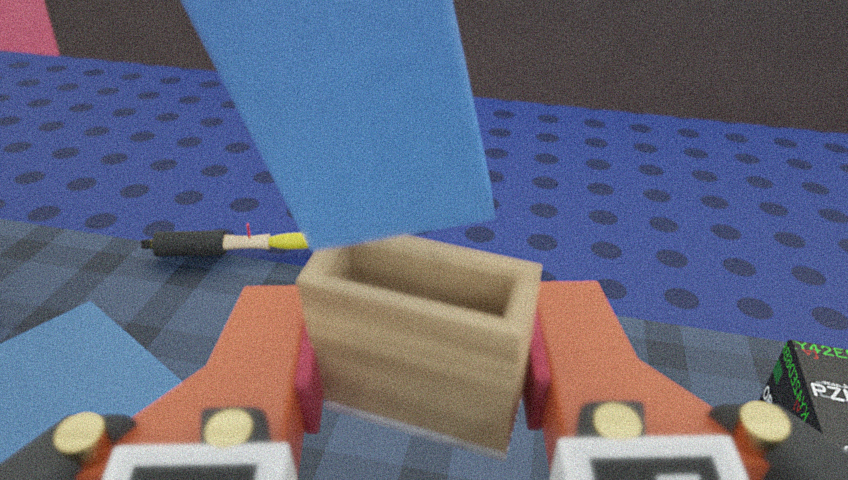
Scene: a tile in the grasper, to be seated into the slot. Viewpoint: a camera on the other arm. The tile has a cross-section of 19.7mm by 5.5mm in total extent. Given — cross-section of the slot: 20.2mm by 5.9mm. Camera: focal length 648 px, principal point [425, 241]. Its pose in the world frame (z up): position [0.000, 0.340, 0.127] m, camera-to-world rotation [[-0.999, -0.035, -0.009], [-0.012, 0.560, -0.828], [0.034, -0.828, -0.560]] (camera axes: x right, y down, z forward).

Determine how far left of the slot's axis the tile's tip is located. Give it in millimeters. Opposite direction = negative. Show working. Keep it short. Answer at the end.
Tip at [401, 219], slot at [419, 272]
Gap along the axis ≈ 4.6 mm
Pushed straight in, it lands at [403, 249]
Its miss has a component of 15.0 px left
Scale that way ≈ 9.06 px/mm
Offset = 15.0 / 9.06 = 1.7 mm
Answer: 1.7
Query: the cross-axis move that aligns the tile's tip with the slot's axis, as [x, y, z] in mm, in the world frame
[-1.9, 3.6, -0.5]
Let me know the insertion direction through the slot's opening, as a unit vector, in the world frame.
[-0.05, -0.17, -0.98]
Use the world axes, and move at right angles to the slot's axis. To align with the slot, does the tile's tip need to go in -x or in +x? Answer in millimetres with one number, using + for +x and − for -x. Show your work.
Move right ≈ 1.7 mm, along [-1.00, -0.06, 0.06]
Move away from the camera ≈ -3.7 mm, along [0.07, -0.98, 0.16]
x: 1.7 × -1.0 + -3.7 × 0.07 = -2.0 mm
Answer: -2.0
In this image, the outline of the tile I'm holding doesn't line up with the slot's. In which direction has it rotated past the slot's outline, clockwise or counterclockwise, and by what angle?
Counterclockwise, 19°.
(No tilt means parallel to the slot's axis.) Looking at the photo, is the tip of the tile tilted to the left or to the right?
To the right.
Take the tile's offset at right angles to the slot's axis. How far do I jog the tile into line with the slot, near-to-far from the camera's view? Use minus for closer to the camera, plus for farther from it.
-3.7 mm
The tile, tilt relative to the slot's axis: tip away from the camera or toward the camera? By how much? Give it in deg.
away, 1°
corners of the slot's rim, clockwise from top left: [345, 235], [517, 274], [504, 314], [323, 271]
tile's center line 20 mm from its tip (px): [343, 55]
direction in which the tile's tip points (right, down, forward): [0.23, 0.68, 0.69]
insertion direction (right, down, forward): [0.02, 0.72, 0.69]
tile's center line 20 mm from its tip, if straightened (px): [391, 45]
